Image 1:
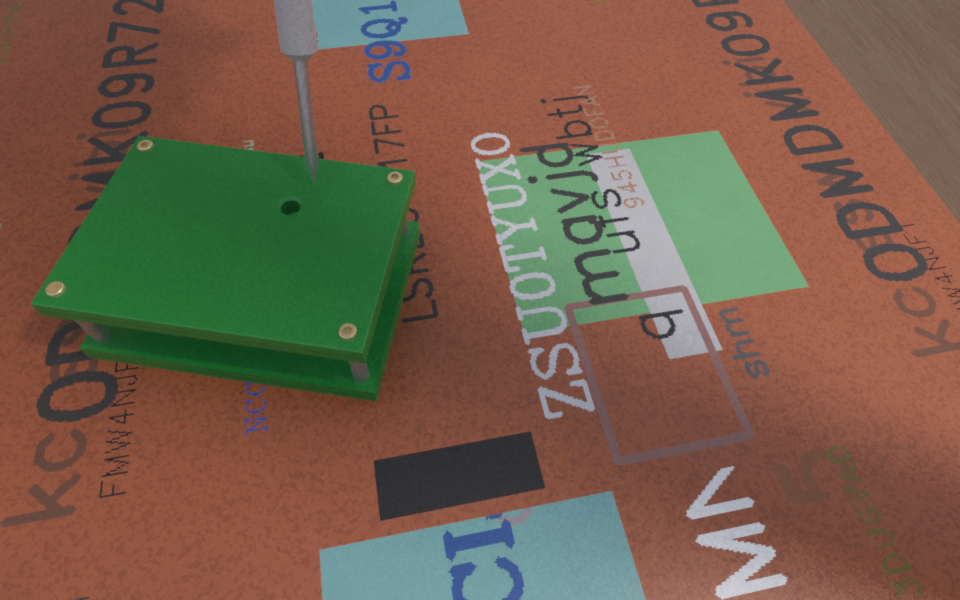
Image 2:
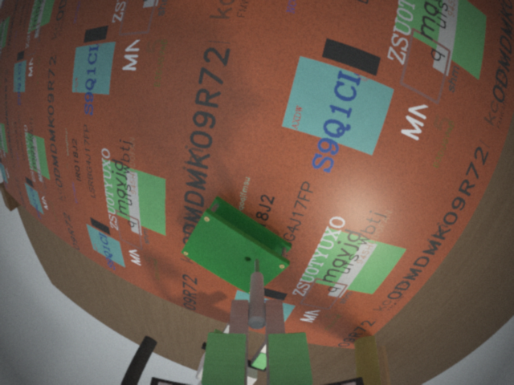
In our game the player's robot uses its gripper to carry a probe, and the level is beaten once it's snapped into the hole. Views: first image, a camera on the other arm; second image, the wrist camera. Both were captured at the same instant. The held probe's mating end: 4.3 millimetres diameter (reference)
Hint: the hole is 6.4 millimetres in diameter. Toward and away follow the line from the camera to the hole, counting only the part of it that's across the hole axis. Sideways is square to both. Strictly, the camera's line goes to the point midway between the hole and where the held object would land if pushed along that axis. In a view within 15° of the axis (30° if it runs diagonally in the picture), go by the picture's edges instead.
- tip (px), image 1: [314, 182]
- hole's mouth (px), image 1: [289, 205]
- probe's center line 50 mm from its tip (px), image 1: [295, 19]
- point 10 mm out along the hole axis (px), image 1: [282, 184]
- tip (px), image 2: [256, 258]
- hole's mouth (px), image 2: [247, 259]
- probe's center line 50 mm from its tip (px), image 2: [256, 282]
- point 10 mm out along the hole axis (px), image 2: [245, 266]
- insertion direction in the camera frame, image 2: [0.19, -0.42, 0.89]
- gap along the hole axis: 1.7 mm
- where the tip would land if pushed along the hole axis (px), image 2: [257, 257]
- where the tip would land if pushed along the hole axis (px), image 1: [315, 185]

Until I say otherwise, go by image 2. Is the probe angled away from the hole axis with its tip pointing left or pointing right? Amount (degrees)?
left, 5°

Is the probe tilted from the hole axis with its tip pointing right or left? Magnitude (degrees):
left, 5°

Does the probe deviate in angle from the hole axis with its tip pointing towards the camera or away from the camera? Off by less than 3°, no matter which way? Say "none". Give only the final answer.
away

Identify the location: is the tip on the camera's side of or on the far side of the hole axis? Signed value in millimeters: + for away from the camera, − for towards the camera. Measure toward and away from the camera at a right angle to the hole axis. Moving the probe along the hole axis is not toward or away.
-7.2

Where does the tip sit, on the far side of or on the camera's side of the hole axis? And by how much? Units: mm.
camera's side, 7.2 mm
